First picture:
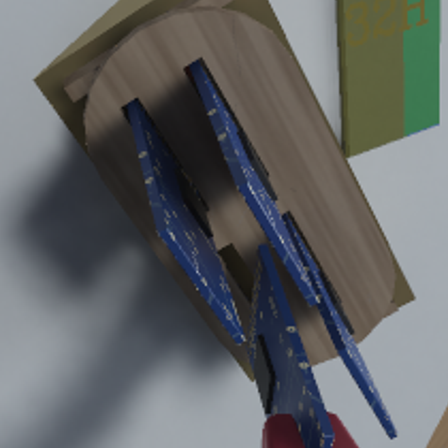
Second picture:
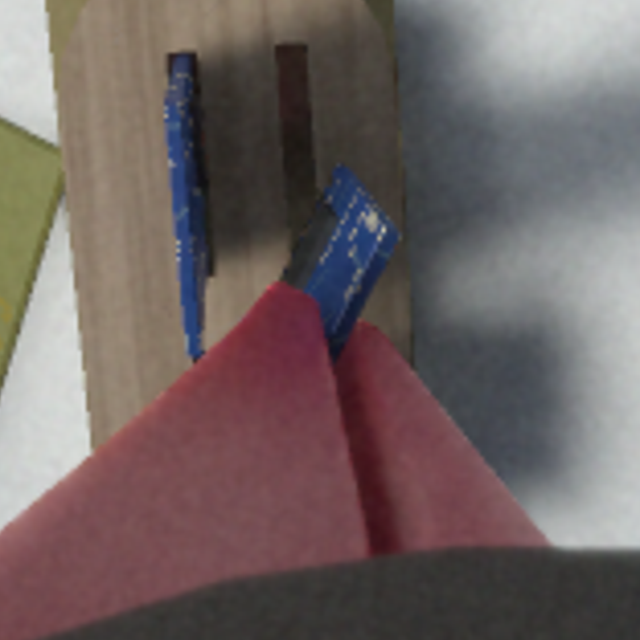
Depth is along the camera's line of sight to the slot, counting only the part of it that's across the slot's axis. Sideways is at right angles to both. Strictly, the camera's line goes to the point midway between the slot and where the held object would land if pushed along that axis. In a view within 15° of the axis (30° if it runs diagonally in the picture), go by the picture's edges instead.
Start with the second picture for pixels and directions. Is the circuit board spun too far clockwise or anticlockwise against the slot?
clockwise

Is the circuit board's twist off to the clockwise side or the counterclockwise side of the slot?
clockwise

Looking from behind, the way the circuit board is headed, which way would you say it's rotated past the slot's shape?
Clockwise.

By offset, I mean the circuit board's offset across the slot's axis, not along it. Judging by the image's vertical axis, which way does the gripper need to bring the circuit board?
Up

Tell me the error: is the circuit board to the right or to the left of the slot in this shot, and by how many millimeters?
To the left, 1 millimeter
